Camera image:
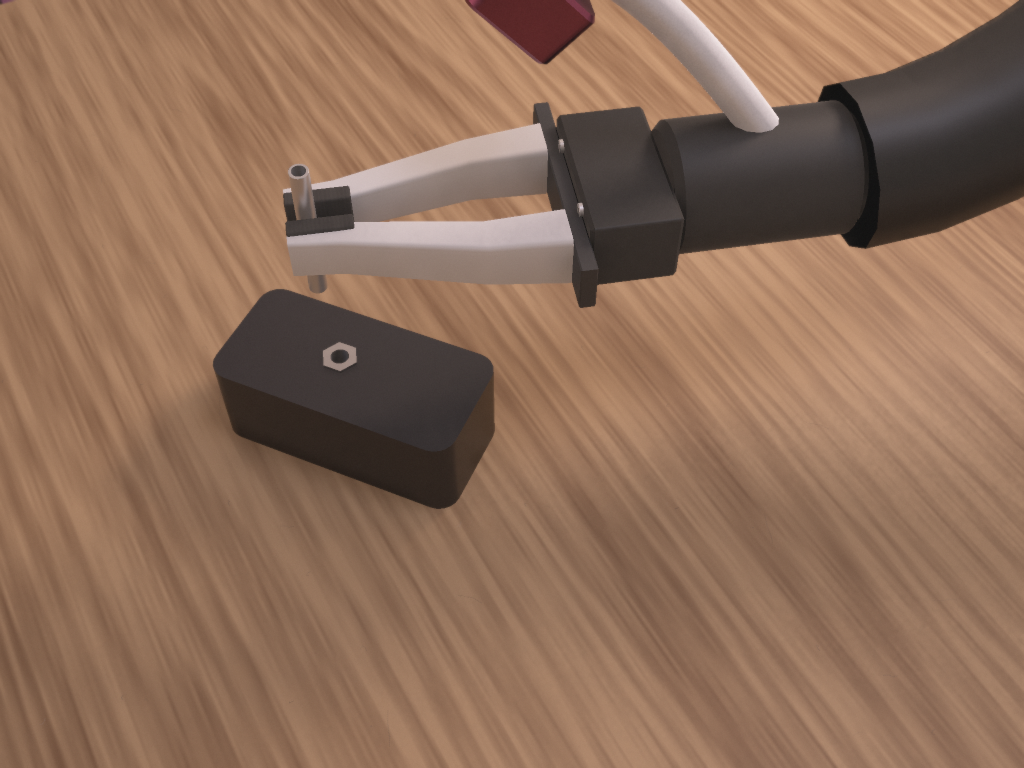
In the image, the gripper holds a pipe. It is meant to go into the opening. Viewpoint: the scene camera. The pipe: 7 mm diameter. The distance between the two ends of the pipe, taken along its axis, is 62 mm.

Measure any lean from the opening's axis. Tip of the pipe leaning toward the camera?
No
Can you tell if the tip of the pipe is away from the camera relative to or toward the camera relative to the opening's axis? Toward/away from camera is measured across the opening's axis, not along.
toward
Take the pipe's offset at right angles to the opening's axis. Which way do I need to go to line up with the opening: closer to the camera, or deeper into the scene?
Deeper into the scene.
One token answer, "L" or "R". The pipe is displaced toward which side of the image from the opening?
L
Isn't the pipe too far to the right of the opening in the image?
No
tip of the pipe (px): (318, 286)
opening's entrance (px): (339, 356)
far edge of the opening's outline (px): (338, 349)
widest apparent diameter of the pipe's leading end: 19 px
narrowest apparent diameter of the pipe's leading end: 15 px
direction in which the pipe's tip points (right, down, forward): [-0.03, 0.55, 0.83]
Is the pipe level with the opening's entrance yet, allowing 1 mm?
no
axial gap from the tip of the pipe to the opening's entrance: 44.3 mm
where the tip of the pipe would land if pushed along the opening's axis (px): (332, 361)
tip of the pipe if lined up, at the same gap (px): (326, 281)
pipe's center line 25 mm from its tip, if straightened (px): (309, 238)
